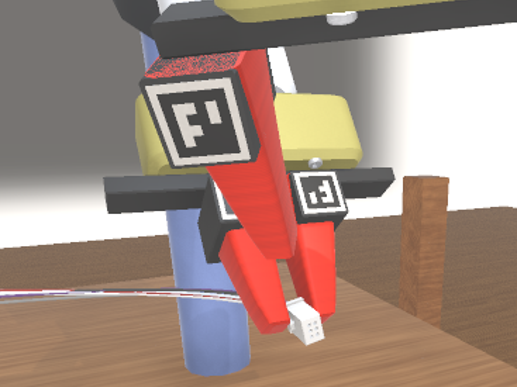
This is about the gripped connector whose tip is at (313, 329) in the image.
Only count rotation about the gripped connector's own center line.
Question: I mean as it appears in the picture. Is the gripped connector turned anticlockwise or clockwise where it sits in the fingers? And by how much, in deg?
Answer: 11 degrees anticlockwise
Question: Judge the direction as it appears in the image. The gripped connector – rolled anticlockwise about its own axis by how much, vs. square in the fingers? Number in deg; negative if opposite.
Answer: 11
